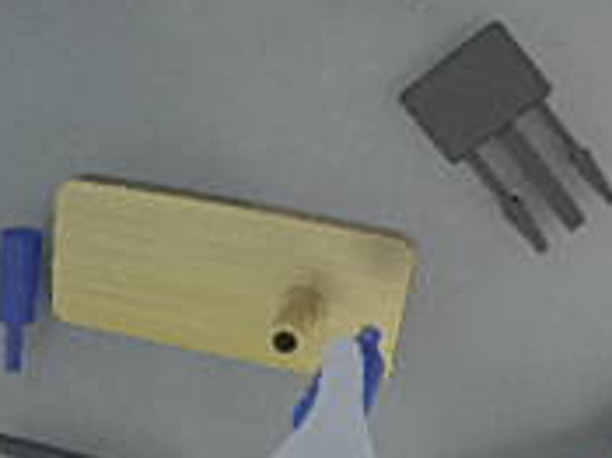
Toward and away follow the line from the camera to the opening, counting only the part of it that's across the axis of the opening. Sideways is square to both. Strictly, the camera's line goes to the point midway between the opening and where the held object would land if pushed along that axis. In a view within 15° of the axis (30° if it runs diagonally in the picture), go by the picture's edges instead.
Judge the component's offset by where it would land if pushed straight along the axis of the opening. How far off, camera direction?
11 mm too close to the camera.

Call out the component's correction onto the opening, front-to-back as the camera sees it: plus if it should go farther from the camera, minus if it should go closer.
+11 mm

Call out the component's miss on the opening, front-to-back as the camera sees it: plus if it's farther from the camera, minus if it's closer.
-11 mm

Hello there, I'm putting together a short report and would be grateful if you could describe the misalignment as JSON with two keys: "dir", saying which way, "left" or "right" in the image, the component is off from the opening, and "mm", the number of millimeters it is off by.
{"dir": "right", "mm": 15}

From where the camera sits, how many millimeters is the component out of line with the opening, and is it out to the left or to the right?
15 mm, to the right

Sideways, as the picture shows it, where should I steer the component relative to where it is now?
Further left
